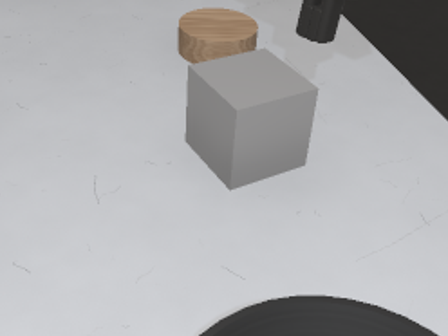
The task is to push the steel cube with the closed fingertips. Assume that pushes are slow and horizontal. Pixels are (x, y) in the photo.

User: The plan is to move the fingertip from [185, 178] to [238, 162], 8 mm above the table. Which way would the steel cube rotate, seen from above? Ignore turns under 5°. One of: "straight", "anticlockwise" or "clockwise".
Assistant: anticlockwise
